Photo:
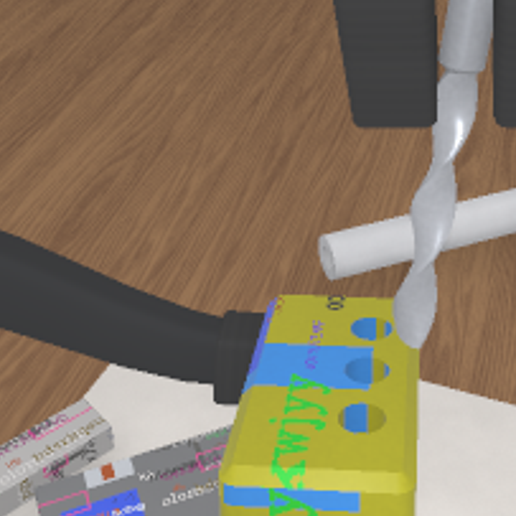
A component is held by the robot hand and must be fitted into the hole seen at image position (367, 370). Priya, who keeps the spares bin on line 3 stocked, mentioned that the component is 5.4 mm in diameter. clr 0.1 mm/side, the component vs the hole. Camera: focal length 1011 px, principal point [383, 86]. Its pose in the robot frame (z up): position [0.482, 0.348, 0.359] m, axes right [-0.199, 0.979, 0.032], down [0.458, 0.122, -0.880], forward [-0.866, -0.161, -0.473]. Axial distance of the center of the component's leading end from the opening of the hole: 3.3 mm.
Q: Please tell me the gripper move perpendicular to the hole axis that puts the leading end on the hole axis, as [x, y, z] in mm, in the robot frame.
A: [3.4, -4.5, 0.4]
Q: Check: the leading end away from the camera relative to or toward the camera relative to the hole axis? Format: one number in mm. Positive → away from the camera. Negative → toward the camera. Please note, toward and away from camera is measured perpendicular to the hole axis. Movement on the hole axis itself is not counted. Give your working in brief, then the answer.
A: Leading end at [408, 336], hole at [367, 370]
Gap along the axis ≈ 3.3 mm
Pushed straight in, it lands at [407, 359]
Its miss has a component of 11.9 px away from the camera
Scale that way ≈ 4.58 px/mm
Offset = 11.9 / 4.58 = 2.6 mm
Answer: +2.6
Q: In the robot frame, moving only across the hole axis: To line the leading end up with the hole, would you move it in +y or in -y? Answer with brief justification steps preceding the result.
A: Move right ≈ -5.1 mm, along [-0.18, 0.98, 0.02]
Move away from the camera ≈ -2.6 mm, along [-0.97, -0.17, -0.17]
y: -5.1 × 0.98 + -2.6 × -0.17 = -4.6 mm
Answer: -y
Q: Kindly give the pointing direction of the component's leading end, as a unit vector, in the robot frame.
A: [0.17, -0.09, -0.98]
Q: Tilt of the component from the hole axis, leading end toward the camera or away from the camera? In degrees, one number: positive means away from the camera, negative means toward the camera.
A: +1
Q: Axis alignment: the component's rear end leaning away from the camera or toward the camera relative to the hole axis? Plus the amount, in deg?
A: Toward, 1°
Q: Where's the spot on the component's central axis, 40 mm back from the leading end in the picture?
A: [467, 34]
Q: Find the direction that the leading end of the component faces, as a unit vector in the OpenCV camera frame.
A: [-0.16, 0.93, 0.33]
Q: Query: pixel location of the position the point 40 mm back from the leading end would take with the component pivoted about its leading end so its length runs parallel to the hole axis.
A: [418, 27]
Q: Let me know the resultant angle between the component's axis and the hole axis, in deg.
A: 8°
